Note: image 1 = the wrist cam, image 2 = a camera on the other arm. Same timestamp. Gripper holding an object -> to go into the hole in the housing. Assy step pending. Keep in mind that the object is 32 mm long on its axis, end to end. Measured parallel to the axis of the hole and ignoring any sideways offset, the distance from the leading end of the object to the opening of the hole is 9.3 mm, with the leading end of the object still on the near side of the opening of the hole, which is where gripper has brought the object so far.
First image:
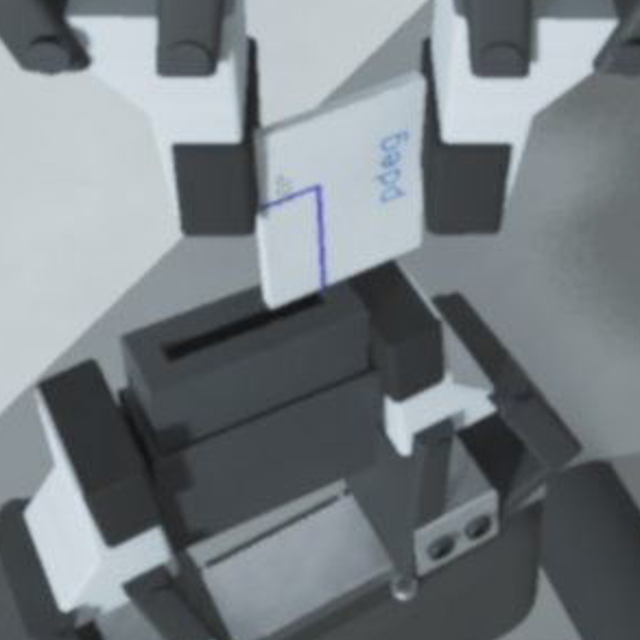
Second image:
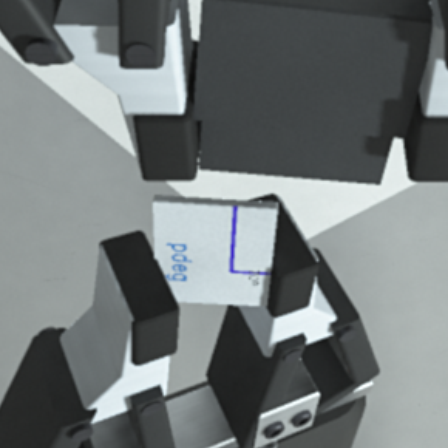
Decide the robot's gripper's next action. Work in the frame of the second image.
Tilt the object's back end 2 degrees to the left, pivoting on its leading end. Shift the object 13.1 mm to the right and 6.0 mm further from the camera. Then push it straight in.
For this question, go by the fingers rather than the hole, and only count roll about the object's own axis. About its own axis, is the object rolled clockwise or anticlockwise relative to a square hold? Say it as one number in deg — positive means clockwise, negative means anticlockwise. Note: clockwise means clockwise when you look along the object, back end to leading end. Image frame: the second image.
-27
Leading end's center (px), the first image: (343, 272)
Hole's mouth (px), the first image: (245, 322)
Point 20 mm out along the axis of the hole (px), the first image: (239, 227)
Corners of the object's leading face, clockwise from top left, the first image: (264, 298), (412, 237), (419, 246), (271, 309)
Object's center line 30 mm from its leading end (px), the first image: (338, 116)
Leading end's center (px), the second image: (216, 201)
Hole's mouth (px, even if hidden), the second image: (290, 155)
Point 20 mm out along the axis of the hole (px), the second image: (278, 223)
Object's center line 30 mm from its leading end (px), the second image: (212, 294)
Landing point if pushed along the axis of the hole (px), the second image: (219, 168)
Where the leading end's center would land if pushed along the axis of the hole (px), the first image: (343, 314)
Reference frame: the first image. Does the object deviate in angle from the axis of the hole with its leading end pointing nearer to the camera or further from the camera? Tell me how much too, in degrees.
Further, 1 degree
